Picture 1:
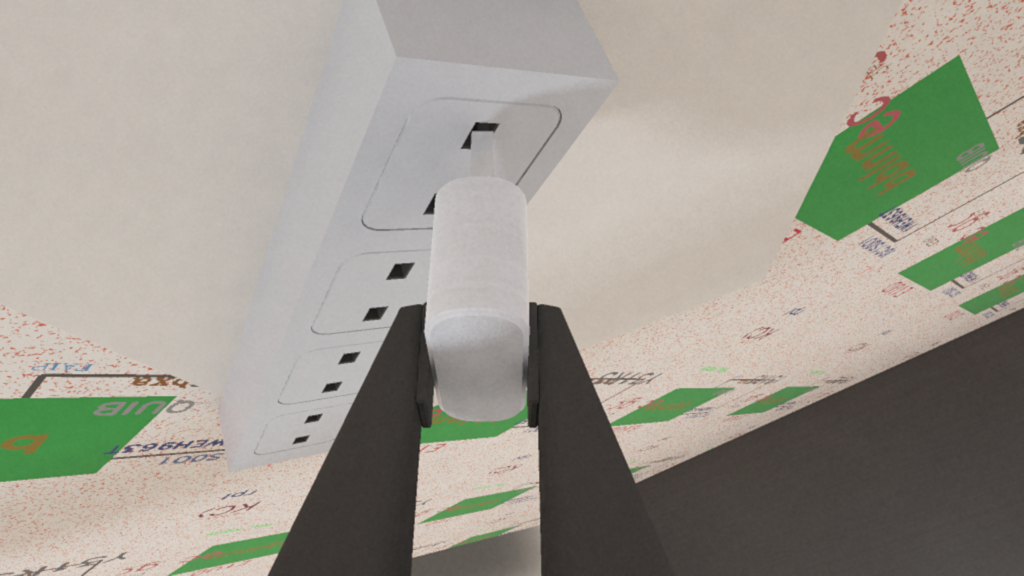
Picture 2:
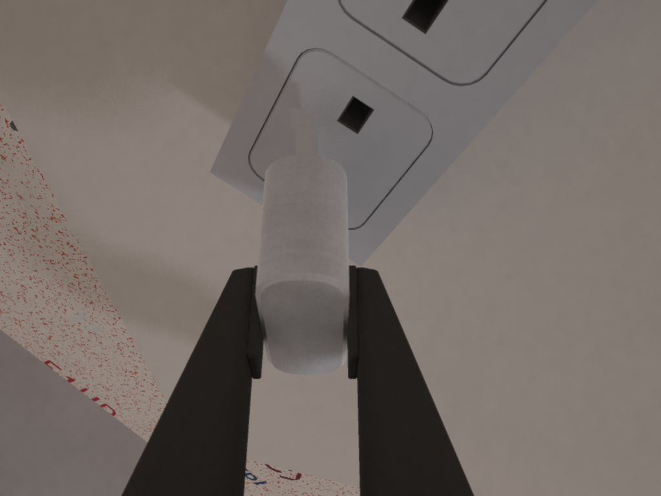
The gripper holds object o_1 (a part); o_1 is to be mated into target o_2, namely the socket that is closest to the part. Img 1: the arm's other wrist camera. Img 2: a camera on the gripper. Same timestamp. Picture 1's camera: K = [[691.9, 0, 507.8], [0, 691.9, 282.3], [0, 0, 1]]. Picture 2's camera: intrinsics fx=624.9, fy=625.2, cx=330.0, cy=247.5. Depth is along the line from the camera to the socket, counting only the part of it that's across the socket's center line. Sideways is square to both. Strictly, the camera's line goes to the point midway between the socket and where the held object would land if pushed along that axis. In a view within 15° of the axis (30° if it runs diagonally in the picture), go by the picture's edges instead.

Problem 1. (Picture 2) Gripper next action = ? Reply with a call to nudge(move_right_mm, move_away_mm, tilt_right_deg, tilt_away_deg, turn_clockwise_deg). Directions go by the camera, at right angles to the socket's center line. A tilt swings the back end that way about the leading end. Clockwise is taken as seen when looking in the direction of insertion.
nudge(3.3, -2.5, -22, -2, 25)
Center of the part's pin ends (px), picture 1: (484, 183)
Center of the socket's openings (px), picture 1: (458, 172)
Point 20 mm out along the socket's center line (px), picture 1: (489, 253)
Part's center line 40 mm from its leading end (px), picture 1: (480, 355)
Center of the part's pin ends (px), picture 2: (309, 160)
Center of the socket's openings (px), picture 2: (333, 149)
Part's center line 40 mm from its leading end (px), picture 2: (305, 315)
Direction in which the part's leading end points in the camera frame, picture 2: [0.00, -0.81, 0.58]
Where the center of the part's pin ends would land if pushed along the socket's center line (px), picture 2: (316, 148)
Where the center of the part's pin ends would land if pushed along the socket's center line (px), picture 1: (477, 164)
